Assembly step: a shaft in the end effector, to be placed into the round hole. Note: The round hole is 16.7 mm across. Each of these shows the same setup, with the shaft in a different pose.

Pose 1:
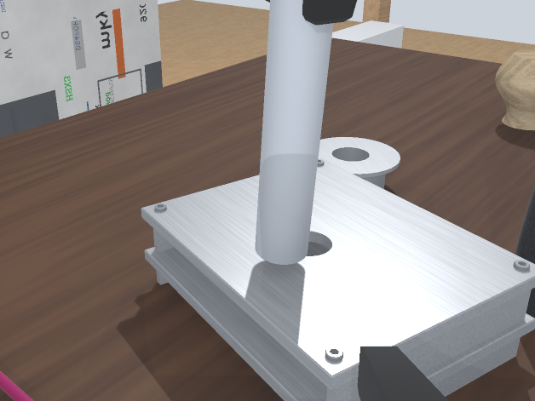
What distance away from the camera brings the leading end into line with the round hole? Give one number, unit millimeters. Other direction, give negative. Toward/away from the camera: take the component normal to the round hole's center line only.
13.3
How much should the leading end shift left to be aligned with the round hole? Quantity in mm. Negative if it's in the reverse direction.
-8.2

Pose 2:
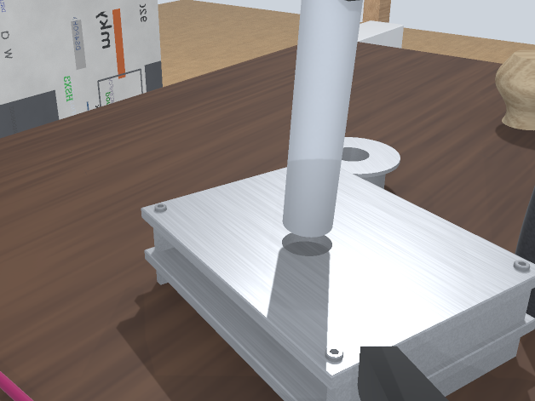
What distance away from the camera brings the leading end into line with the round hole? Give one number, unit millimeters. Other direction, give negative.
0.1
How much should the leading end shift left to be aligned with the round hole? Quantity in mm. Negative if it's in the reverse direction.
-0.1

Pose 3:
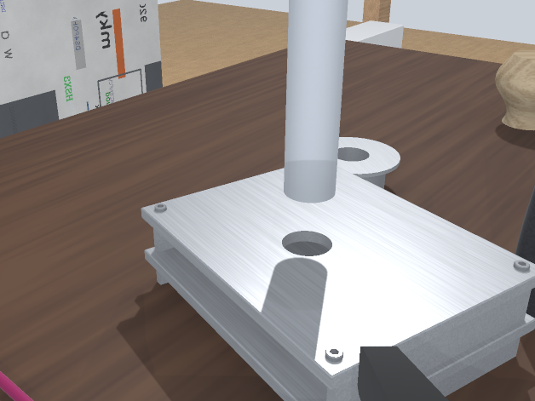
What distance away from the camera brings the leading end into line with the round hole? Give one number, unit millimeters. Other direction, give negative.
0.0
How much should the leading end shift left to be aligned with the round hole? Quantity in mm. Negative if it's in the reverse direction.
0.0

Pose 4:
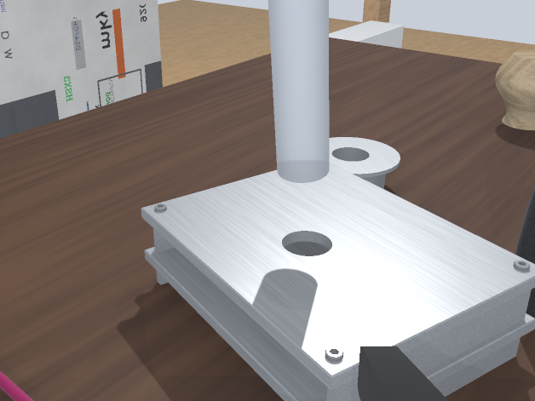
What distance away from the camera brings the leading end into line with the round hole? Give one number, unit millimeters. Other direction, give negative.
-0.7
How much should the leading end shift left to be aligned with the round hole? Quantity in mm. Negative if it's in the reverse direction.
-2.3

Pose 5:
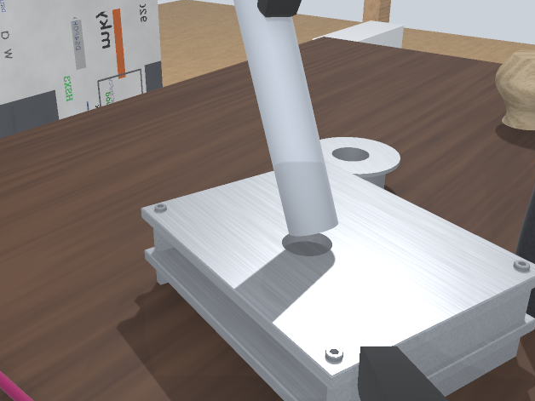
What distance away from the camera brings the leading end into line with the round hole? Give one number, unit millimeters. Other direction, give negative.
1.7
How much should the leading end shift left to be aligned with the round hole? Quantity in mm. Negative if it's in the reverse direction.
1.9
